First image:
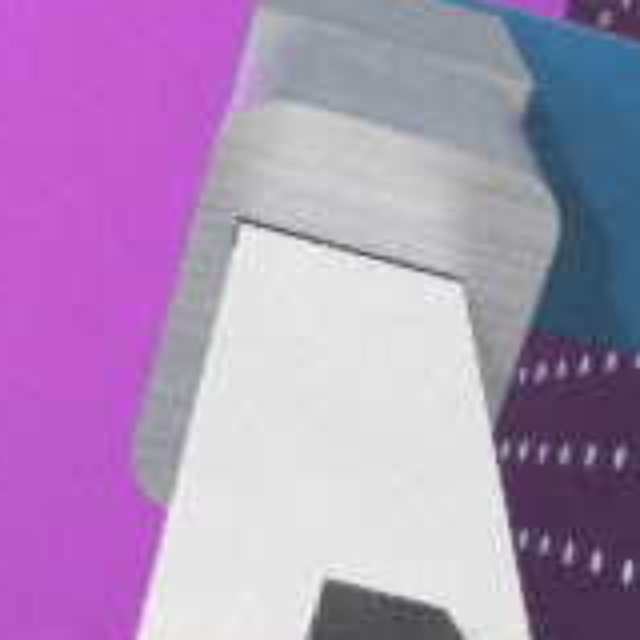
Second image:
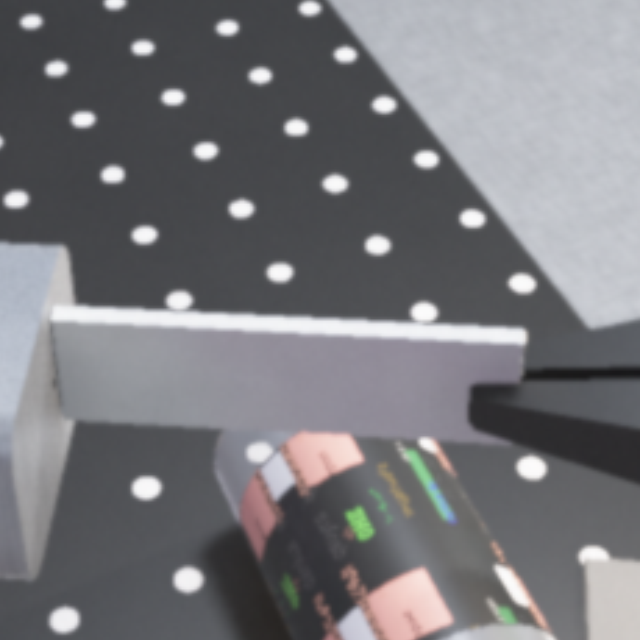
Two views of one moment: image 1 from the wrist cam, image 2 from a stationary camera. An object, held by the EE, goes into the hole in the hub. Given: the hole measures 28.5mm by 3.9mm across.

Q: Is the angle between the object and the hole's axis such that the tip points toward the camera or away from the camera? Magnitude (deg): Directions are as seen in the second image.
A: 0°
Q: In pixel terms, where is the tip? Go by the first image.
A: (348, 266)
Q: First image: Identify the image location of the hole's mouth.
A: (349, 265)
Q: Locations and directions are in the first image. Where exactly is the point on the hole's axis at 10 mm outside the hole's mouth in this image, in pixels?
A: (348, 294)
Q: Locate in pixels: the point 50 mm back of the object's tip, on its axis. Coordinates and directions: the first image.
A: (344, 453)
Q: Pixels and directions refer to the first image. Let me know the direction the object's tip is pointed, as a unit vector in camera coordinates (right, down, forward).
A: [0.00, -0.27, 0.96]
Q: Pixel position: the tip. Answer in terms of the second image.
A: (58, 364)
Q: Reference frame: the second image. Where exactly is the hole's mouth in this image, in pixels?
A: (58, 363)
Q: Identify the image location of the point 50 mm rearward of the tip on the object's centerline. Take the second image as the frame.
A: (310, 377)
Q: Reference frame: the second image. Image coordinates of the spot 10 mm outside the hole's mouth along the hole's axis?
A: (107, 366)
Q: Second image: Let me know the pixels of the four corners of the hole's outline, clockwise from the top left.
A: (53, 304), (66, 406), (62, 420), (49, 318)
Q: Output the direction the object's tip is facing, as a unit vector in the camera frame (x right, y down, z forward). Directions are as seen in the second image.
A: [-0.99, -0.04, 0.10]
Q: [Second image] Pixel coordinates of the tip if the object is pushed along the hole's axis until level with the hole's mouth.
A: (57, 364)
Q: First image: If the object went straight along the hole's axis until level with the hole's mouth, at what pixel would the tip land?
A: (348, 266)
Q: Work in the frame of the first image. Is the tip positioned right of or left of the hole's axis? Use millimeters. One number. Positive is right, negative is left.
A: 0.0
